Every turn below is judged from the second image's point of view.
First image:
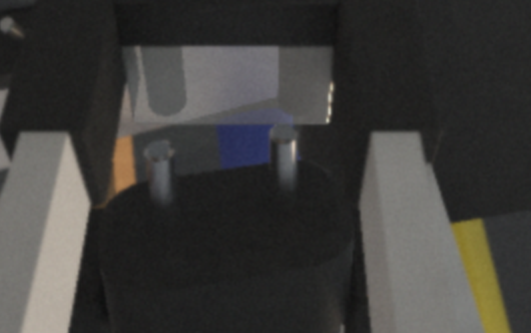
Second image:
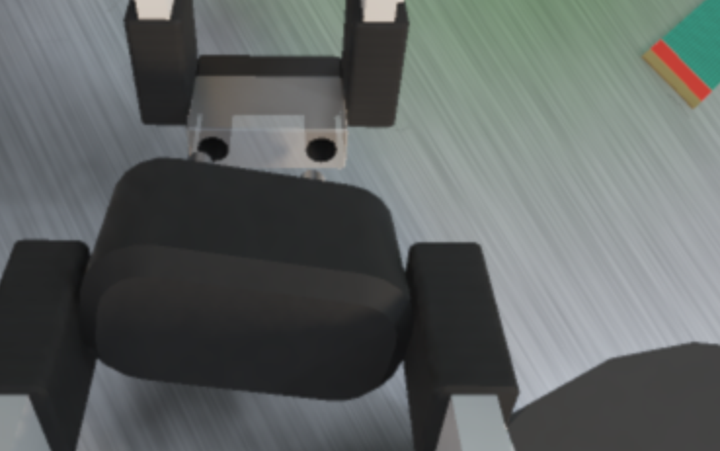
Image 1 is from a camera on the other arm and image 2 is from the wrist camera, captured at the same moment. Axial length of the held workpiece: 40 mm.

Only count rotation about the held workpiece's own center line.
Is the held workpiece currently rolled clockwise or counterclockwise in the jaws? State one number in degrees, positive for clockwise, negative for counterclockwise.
10

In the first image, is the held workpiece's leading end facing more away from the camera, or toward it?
Toward

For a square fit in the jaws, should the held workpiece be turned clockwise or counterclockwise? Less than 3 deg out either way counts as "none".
Counterclockwise
